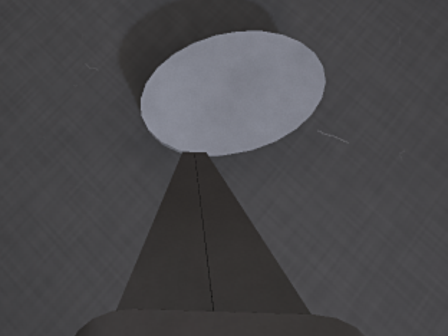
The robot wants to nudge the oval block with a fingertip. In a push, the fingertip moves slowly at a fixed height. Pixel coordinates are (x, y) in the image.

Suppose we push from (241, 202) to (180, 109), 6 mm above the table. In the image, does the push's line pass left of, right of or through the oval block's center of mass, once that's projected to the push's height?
Left of it

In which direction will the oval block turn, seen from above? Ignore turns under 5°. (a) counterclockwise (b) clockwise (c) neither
b
